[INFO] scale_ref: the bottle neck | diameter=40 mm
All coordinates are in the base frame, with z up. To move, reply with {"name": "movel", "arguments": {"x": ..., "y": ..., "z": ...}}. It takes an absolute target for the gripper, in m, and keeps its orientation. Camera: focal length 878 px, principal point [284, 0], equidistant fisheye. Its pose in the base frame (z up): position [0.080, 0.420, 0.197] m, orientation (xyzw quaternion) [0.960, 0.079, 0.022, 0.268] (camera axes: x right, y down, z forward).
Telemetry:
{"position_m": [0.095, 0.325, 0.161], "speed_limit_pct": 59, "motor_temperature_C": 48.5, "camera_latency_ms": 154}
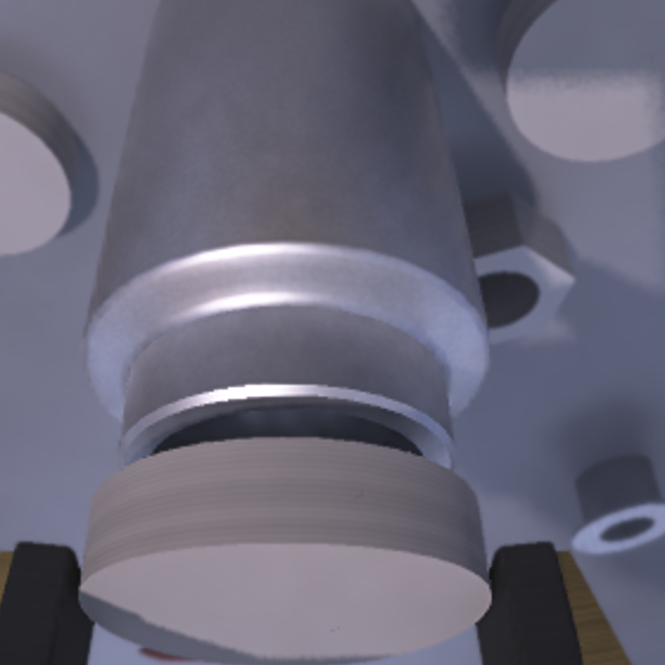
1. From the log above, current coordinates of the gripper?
[0.095, 0.325, 0.161]

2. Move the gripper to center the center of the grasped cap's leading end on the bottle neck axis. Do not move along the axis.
{"name": "movel", "arguments": {"x": 0.095, "y": 0.325, "z": 0.161}}
